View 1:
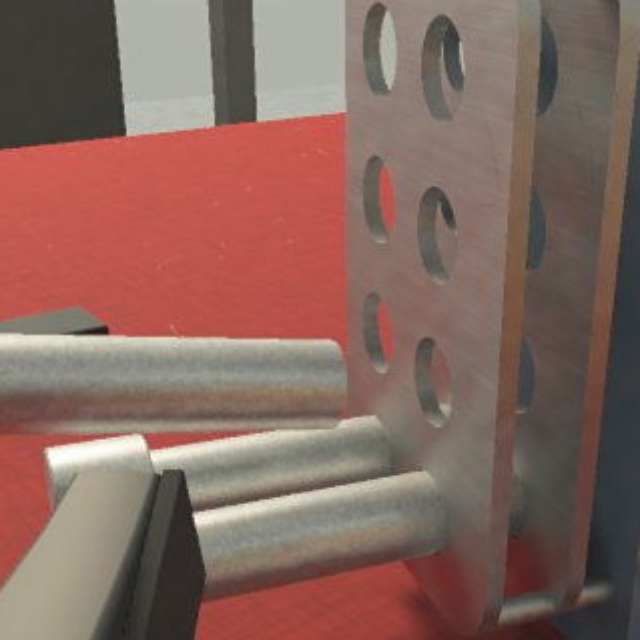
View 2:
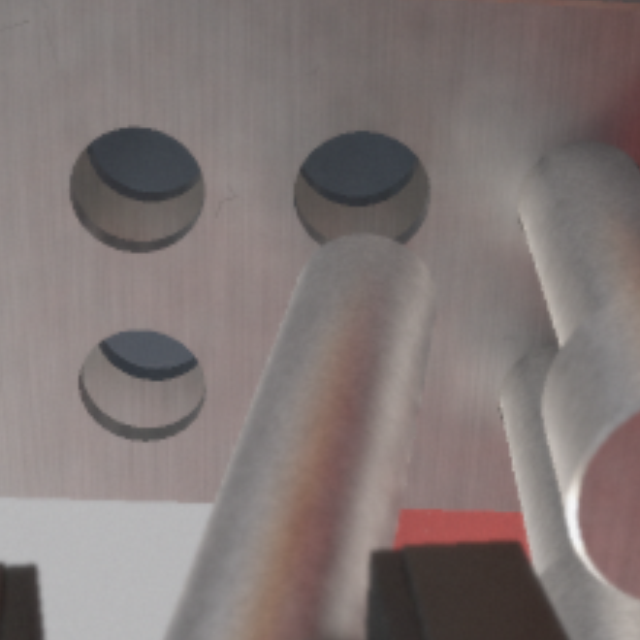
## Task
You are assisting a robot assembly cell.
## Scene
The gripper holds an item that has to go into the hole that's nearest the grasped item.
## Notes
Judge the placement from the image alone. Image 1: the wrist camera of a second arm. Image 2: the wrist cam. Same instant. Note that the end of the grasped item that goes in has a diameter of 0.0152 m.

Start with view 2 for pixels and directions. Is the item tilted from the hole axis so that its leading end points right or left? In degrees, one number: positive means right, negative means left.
9
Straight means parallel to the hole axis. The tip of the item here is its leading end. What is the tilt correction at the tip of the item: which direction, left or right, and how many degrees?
Left, 9°
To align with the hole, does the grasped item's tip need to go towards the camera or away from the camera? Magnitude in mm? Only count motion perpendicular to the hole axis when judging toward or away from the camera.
5 mm towards
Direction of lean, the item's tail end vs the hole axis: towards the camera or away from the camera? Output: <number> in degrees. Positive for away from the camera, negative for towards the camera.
-1
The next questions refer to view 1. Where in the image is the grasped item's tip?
(330, 385)
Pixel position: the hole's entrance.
(432, 382)
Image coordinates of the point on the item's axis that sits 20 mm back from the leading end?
(215, 385)
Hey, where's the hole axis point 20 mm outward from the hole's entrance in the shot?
(321, 398)
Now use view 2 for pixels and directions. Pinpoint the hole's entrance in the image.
(362, 195)
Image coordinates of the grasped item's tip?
(366, 299)
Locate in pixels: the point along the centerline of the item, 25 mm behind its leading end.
(334, 414)
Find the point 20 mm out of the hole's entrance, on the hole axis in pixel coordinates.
(368, 268)
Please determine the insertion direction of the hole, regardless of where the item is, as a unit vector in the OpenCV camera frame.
[0.05, -0.55, 0.83]
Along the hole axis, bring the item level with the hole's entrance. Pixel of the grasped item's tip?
(361, 237)
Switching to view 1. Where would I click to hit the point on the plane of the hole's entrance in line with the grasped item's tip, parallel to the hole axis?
(419, 372)
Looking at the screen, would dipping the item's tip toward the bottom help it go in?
No
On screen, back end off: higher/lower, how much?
Higher, 8°
